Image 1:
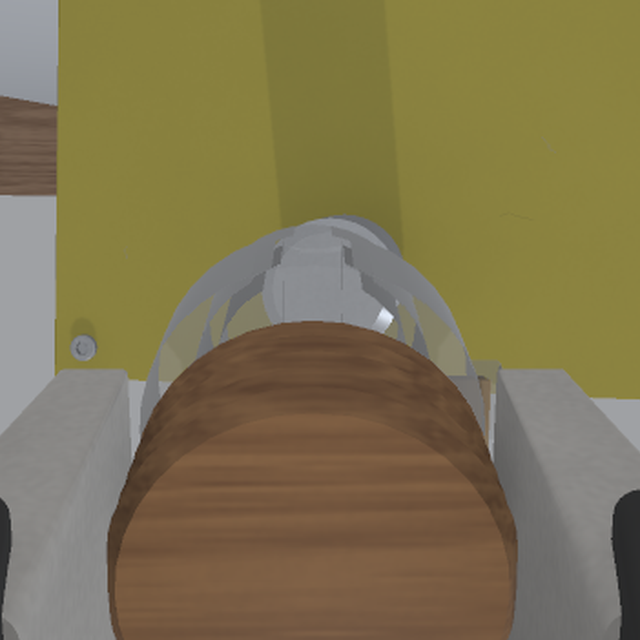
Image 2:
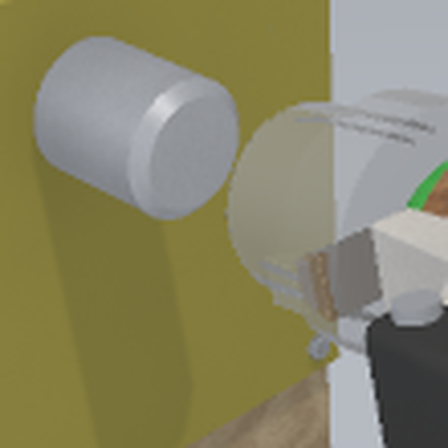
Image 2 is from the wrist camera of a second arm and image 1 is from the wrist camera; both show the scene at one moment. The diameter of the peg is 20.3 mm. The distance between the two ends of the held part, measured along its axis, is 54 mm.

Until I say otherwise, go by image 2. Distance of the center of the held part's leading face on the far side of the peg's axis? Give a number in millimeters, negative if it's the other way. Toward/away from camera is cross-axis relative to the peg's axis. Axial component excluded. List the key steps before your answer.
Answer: Leading end at (306, 198), peg at (194, 154)
Gap along the axis ≈ 22.8 mm
Pushed straight on, it lands at (189, 144)
Its miss has a component of 8.5 px closer to the camera
Scale that way ≈ 4.99 px/mm
Offset = 8.5 / 4.99 = 1.7 mm
So: -1.7

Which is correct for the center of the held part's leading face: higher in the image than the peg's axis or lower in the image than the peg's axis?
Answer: higher

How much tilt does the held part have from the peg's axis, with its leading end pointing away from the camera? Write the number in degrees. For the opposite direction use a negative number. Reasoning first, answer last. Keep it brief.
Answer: If it were straight, the held part would be seen about 51° from end-on
It's seen about 37° from end-on
Its back end leans 51 - 37 = 14° closer to the camera, so its leading end points farther from the camera
So: 14
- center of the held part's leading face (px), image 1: (312, 323)
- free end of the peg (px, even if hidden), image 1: (328, 289)
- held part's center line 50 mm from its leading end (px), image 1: (312, 563)
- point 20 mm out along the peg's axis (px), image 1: (310, 305)
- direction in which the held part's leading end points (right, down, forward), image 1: [-0.01, -0.23, 0.97]
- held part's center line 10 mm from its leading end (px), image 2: (353, 211)
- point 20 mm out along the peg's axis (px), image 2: (295, 201)
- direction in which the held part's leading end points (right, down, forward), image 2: [-0.48, -0.28, 0.83]
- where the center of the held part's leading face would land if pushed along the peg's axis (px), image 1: (333, 302)
